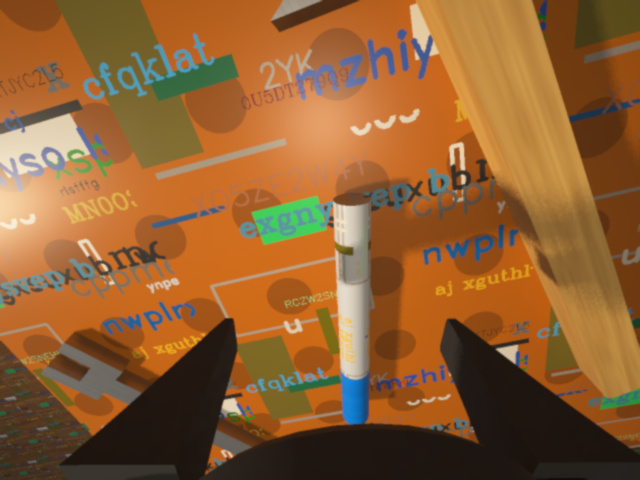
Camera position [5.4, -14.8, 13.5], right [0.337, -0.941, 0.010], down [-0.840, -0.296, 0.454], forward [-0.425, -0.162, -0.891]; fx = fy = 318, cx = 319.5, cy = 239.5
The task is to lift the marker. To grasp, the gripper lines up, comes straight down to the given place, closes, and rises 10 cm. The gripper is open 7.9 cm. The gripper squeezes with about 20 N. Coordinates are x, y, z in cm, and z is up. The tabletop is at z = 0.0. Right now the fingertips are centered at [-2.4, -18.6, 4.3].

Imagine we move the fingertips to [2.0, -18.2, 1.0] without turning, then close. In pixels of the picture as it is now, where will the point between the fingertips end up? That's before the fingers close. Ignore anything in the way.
[365, 196]

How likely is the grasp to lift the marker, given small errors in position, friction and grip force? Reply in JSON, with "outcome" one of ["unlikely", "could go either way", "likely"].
{"outcome": "could go either way"}

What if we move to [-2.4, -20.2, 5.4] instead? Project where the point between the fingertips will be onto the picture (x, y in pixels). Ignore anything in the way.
[384, 366]

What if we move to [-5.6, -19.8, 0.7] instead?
[334, 332]
